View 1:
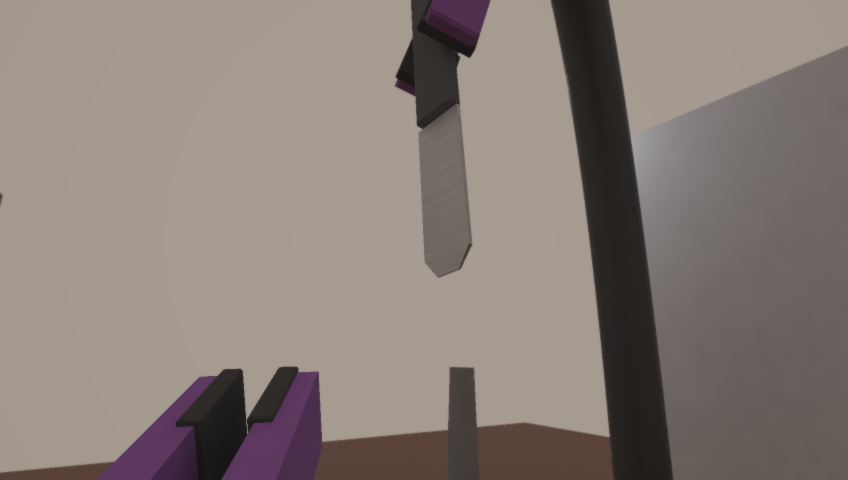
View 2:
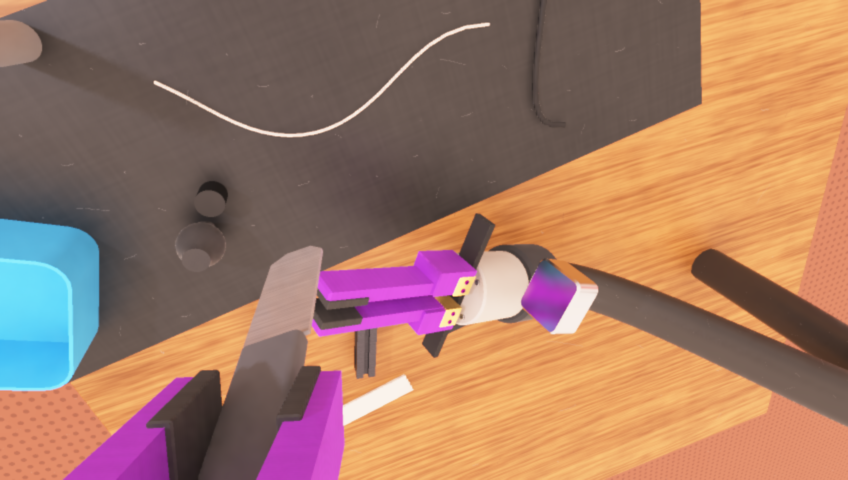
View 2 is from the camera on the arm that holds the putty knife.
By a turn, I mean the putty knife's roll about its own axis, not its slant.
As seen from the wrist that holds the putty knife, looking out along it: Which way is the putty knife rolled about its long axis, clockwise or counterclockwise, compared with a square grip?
Counterclockwise
